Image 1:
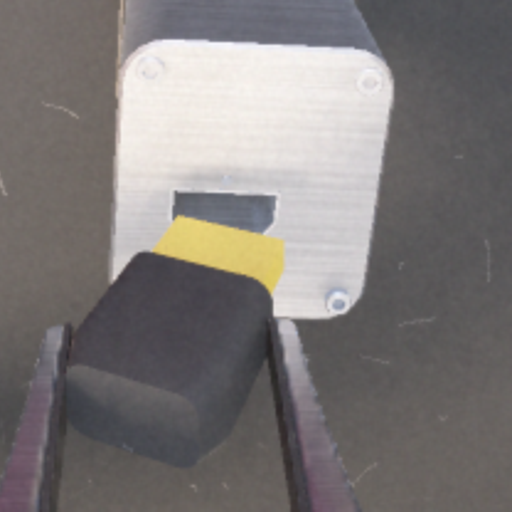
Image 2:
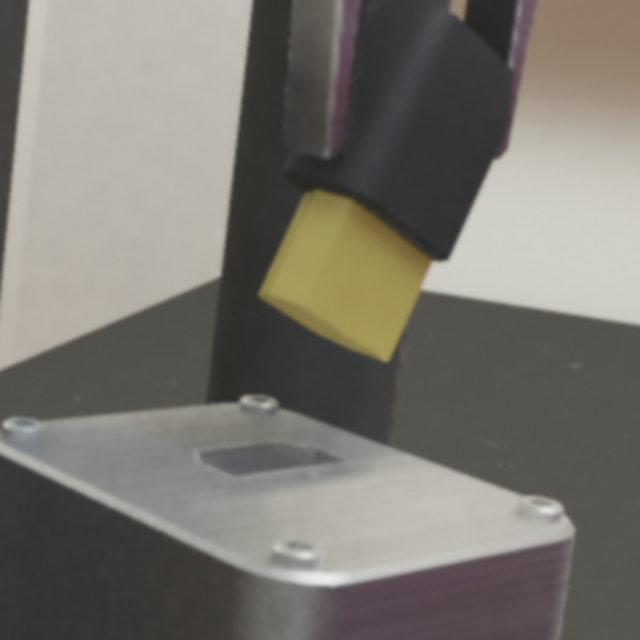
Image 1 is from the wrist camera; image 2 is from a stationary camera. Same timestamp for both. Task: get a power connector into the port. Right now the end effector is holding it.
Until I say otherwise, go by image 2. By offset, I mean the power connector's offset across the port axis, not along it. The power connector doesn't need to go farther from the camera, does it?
Yes, it does.

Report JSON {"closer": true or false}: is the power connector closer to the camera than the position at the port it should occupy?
{"closer": true}

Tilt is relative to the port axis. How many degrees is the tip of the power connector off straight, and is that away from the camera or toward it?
17°, toward the camera

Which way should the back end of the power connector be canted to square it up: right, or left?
It should be canted left.

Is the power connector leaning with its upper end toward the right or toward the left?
Its upper end is leaning toward the right.

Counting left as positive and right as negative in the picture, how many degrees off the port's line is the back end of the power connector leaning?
-17°

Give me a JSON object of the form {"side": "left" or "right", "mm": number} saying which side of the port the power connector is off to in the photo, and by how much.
{"side": "right", "mm": 4.3}

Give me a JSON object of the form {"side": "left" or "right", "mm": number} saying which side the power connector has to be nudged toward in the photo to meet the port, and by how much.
{"side": "left", "mm": 4.3}
